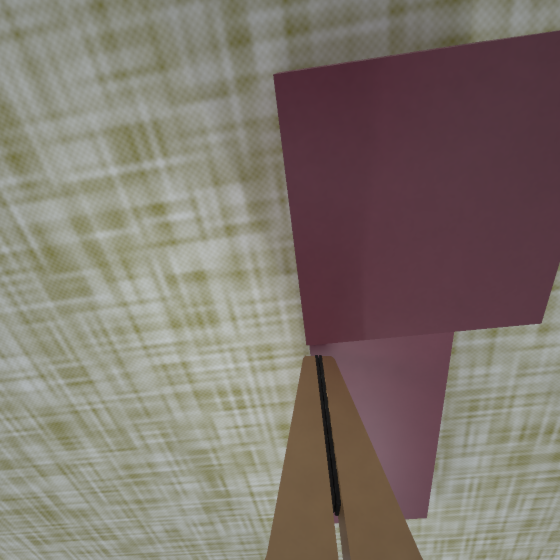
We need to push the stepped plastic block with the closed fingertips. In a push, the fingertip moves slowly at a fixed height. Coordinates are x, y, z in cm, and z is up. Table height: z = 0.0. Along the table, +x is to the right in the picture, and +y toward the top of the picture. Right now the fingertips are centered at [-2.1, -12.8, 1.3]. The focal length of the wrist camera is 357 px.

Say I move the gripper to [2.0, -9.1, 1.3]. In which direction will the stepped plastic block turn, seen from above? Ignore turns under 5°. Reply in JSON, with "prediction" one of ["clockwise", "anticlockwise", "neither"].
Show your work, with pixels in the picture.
The push goes from [317, 360] to [530, 224].
In the picture, it goes mostly right.
The center of mass is at [383, 317].
The push's line passes through the center of mass.
Pushing right, through the center of mass, slides it with almost no turn.
Answer: {"prediction": "neither"}

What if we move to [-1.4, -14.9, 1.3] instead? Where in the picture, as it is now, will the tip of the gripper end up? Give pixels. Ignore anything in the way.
[339, 415]

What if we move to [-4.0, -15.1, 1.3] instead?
[248, 416]
